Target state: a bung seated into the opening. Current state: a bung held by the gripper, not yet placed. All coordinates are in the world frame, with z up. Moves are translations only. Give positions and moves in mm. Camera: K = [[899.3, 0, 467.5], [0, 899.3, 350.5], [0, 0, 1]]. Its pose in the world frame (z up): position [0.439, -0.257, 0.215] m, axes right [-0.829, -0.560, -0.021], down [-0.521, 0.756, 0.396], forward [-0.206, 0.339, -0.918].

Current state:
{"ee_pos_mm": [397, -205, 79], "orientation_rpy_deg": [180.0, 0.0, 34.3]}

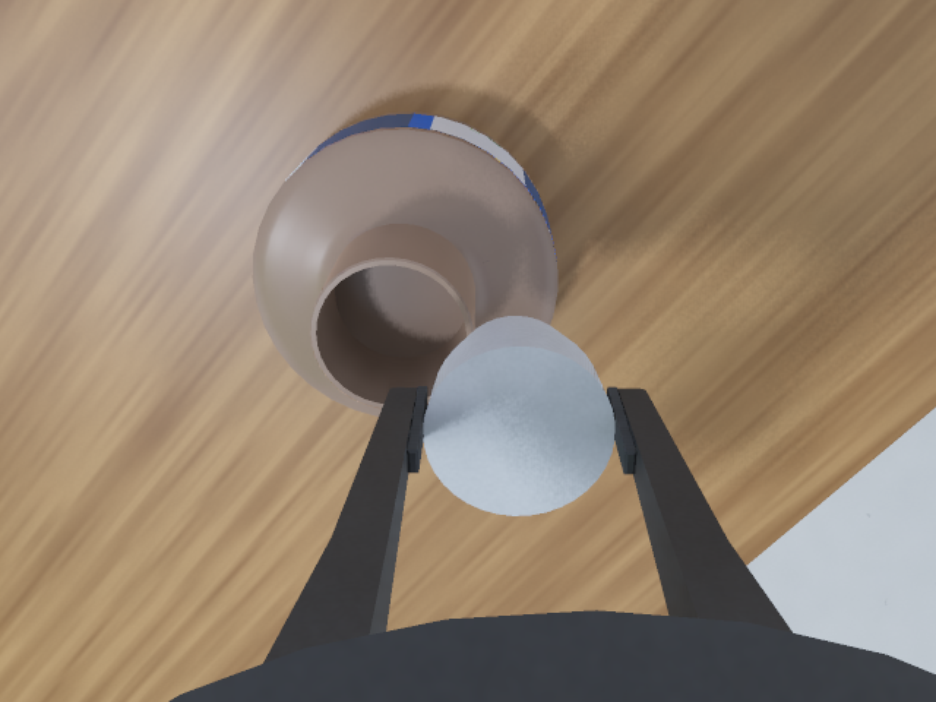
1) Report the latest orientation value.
[180.0, 0.0, 34.3]

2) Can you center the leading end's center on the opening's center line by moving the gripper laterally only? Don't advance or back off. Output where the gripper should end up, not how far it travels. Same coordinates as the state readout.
[418, -194, 79]
